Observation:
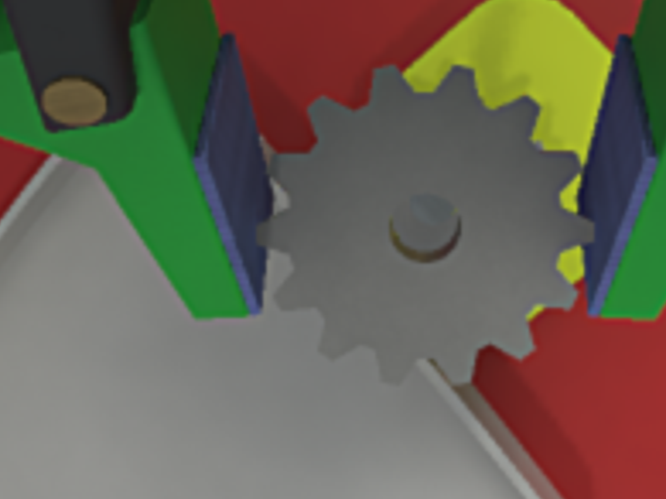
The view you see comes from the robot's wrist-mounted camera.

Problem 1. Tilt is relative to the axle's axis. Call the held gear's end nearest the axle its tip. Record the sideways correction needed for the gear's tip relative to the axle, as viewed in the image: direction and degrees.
Right, 8.0°
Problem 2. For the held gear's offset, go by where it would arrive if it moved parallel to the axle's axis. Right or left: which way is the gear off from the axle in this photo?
It's off to the right.
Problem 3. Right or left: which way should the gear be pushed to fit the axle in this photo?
It should be pushed to the left.
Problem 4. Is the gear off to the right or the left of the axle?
It's off to the right.
